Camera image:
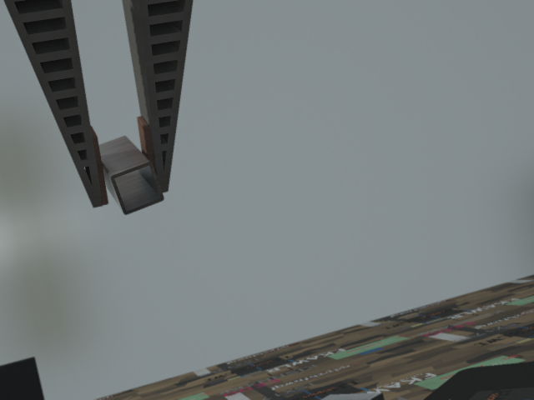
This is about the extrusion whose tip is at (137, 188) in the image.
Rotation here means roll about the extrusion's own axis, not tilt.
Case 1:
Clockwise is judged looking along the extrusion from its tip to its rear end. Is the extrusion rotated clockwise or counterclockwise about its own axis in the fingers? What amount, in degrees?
Counterclockwise, 9.2°

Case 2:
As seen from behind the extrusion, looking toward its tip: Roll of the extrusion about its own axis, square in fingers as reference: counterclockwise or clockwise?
Clockwise

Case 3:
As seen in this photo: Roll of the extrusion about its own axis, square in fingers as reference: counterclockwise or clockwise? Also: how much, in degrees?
Counterclockwise, 9.2°
